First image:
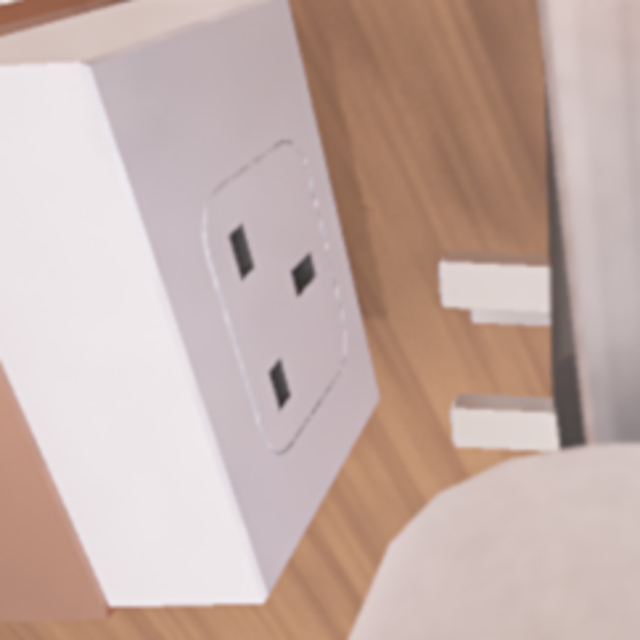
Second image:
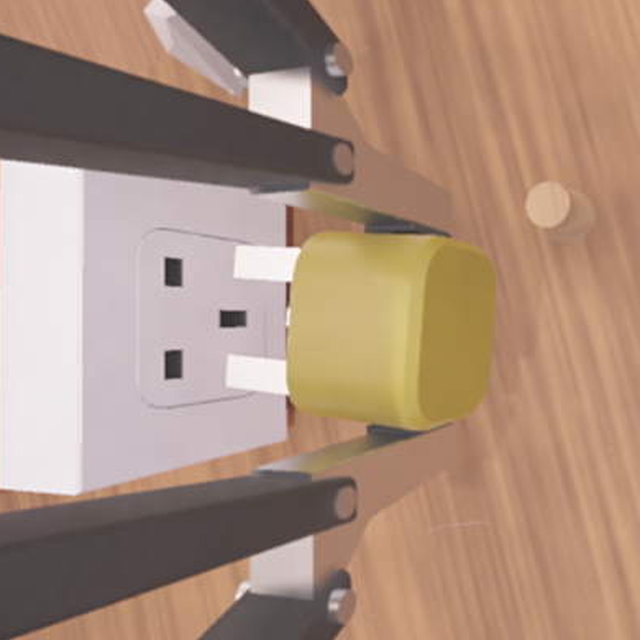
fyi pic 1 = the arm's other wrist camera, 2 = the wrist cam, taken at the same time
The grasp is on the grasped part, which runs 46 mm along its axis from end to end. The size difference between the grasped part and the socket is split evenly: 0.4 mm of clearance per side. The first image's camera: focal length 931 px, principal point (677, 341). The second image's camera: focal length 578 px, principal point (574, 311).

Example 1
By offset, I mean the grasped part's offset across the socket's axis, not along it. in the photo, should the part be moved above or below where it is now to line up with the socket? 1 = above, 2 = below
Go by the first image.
1
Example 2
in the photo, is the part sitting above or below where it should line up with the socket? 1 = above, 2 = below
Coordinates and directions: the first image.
2
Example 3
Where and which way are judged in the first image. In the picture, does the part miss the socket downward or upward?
It misses downward in the picture.
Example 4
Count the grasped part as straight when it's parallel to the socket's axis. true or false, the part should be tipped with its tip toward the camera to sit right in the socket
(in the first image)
false
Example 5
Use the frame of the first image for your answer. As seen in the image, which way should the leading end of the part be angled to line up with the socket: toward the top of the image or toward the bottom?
bottom
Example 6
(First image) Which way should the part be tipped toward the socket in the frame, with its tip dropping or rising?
dropping
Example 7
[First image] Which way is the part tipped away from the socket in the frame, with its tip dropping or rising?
rising
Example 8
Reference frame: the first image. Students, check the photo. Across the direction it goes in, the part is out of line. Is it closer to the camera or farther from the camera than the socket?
Closer
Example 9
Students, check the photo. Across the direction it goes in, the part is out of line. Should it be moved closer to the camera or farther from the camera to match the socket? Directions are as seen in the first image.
Farther
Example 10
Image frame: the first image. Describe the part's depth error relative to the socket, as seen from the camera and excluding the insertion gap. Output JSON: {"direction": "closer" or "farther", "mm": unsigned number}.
{"direction": "closer", "mm": 10.4}
